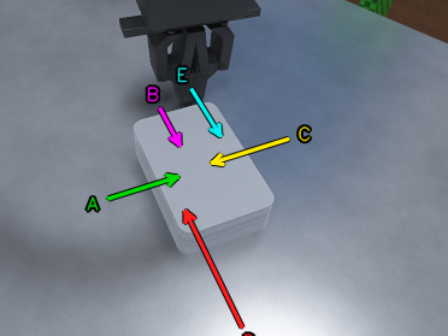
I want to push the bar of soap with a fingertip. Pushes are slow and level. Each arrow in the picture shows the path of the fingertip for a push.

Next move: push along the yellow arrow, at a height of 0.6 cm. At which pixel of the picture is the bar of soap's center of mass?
[198, 173]

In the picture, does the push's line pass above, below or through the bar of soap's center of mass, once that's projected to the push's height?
Above it

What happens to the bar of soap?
It slides, and turns counterclockwise by about 10° (seen from above).
